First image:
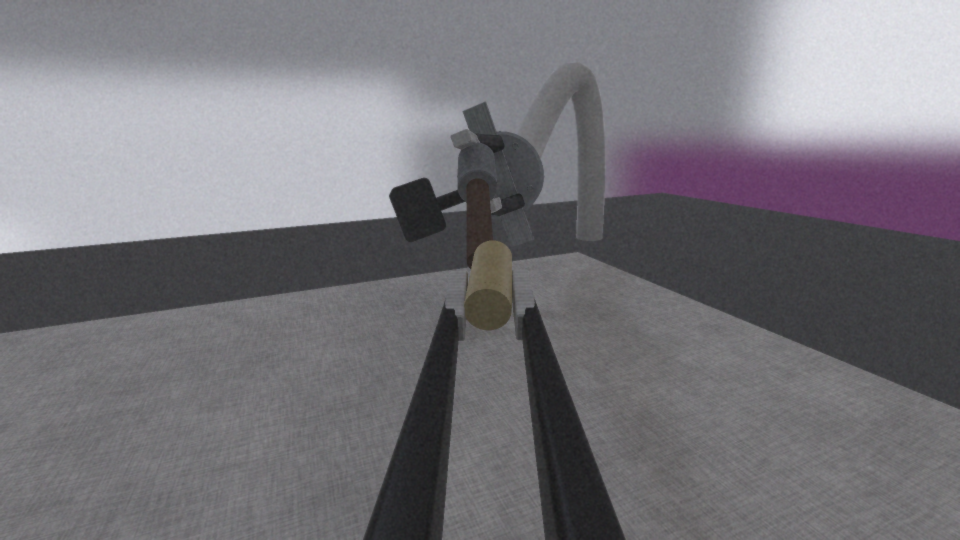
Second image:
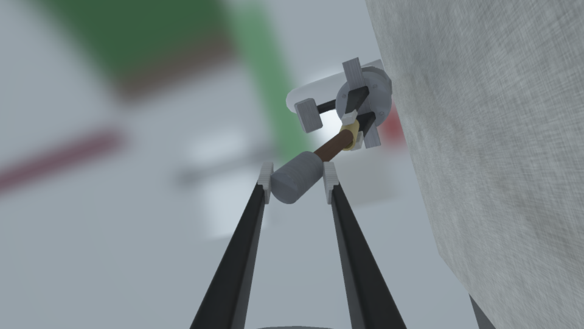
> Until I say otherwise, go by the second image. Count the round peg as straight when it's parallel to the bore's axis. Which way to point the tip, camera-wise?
Away from the camera.

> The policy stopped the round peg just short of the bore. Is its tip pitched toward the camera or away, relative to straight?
Its tip is pitched toward the camera.

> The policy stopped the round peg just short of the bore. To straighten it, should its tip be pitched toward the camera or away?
Its tip should be pitched away from the camera.

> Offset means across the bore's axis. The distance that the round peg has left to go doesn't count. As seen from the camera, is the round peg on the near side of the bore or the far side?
near

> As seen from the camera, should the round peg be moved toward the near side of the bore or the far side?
far

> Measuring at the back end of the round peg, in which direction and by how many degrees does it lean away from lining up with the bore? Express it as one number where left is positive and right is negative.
+16°

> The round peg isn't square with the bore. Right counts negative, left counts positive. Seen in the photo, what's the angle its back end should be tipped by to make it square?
-16°

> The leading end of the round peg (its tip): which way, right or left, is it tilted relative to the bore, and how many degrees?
Right, 16°
